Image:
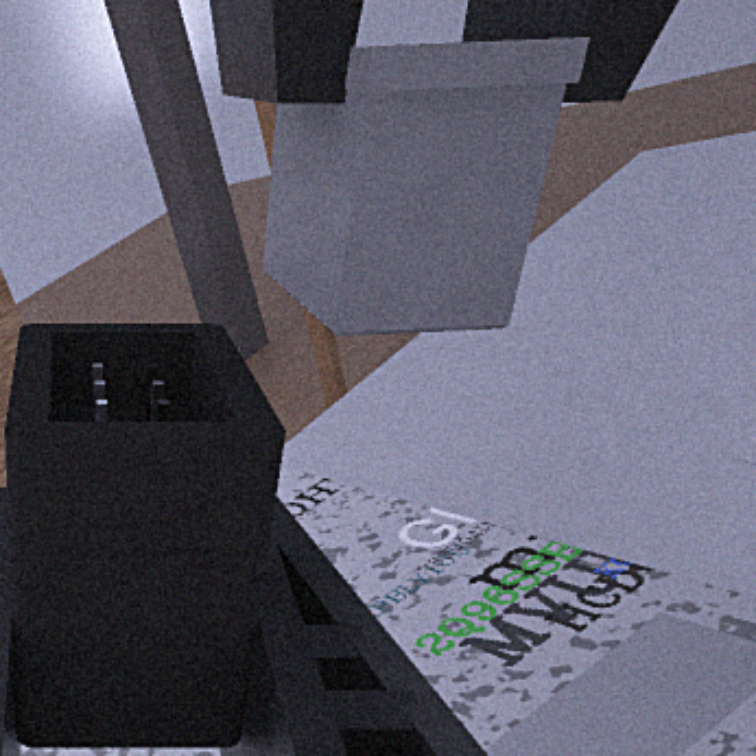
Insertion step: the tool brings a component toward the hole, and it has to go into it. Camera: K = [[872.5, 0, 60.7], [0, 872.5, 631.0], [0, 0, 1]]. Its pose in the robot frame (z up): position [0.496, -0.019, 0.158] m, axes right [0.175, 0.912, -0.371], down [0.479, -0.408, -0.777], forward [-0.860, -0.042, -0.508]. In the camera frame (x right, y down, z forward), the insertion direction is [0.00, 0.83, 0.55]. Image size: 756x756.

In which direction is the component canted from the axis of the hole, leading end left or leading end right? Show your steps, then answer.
Leading end at [369, 297]
10 mm back along its center line: [393, 138]
If it were straight, that would be at [398, 138]
The difference has a component of 5.8 px left
At about 15.96 px/mm, that's 5.8 / 15.96 = 0.4 mm
Its tail end leans asin(0.4 / 10) = 2° that way, so its leading end points right
Answer: right
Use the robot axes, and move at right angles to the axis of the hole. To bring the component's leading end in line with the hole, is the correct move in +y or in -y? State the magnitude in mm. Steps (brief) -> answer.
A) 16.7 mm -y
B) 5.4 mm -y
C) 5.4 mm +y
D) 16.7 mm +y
Move right ≈ -15.7 mm, along [0.38, 0.85, -0.36]
Move away from the camera ≈ -8.7 mm, along [-0.92, 0.38, -0.07]
y: -15.7 × 0.85 + -8.7 × 0.38 = -16.7 mm
Answer: A
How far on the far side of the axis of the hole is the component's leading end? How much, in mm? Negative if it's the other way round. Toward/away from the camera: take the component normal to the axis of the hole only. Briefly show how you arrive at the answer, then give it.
Leading end at [369, 297], hole at [131, 370]
Gap along the axis ≈ 3.7 mm
Pushed straight in, it lands at [359, 349]
Its miss has a component of 34.8 px away from the camera
Scale that way ≈ 4.01 px/mm
Offset = 34.8 / 4.01 = 8.7 mm
Answer: +8.7
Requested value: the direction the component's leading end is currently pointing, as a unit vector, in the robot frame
[-0.06, -0.33, -0.94]
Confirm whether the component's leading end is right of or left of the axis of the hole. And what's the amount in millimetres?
right, 15.7 mm
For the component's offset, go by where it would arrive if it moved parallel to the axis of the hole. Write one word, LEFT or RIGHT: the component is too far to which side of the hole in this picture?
RIGHT
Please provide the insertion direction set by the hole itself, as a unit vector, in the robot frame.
[-0.07, -0.36, -0.93]
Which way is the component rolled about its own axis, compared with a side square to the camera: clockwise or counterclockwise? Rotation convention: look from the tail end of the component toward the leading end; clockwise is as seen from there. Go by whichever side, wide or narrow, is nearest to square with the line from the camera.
counterclockwise
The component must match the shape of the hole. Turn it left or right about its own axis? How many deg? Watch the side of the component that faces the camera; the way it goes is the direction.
left, 2°
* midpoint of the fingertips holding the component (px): [404, 98]
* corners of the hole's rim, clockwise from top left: [51, 331], [194, 331], [238, 421], [48, 421]
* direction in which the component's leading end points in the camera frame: [0.04, 0.84, 0.55]
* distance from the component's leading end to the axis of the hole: 18.0 mm
